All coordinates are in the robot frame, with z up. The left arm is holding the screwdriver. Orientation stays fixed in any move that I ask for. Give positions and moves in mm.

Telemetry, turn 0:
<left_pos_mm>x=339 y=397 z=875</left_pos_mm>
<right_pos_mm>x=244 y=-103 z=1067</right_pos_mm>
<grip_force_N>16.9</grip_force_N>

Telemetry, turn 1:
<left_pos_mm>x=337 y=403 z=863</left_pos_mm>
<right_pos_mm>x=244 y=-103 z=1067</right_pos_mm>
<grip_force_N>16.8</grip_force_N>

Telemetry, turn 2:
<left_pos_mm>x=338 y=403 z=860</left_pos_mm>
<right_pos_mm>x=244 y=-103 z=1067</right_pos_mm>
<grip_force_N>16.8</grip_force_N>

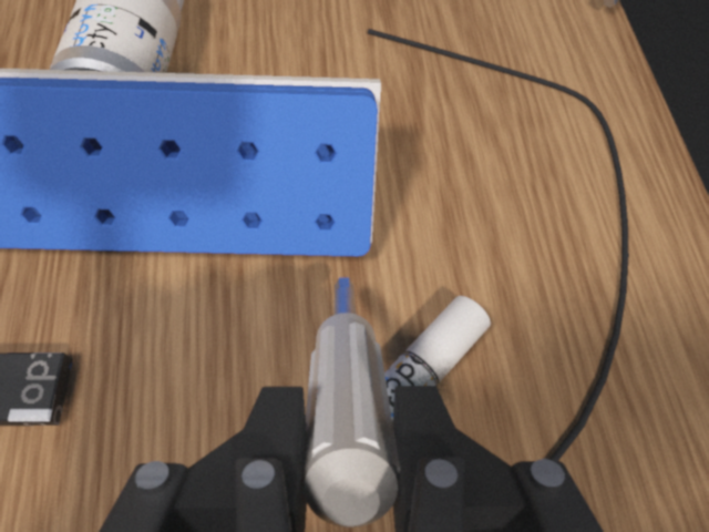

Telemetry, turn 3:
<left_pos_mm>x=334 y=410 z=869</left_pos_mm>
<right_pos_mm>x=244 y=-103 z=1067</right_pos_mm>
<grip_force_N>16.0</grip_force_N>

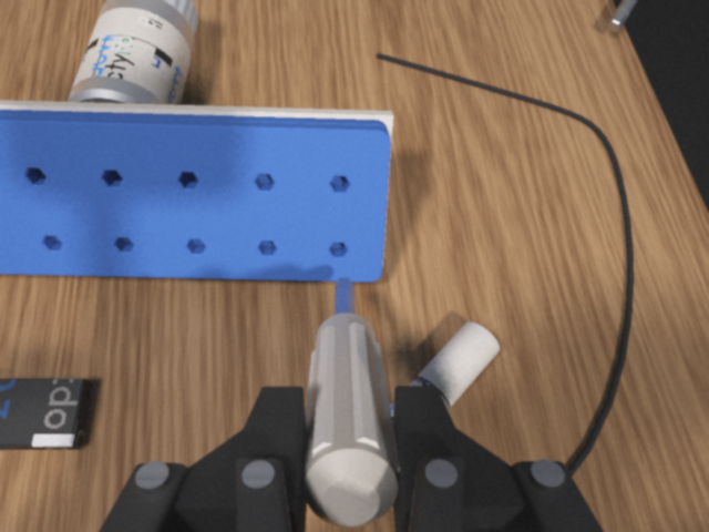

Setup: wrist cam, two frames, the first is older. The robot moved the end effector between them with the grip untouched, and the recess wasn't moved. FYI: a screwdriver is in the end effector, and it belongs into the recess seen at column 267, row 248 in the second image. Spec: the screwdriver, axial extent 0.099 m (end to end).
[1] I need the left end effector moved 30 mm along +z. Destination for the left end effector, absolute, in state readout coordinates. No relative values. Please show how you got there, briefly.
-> Now at x=334 y=410 z=869
Move by x=0 y=0 z=30
x: 334 + 0 = 334
y: 410 + 0 = 410
z: 869 + 30 = 899
Answer: x=334 y=410 z=899

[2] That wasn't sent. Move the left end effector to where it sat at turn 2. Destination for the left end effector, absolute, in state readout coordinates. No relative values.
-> x=338 y=403 z=860
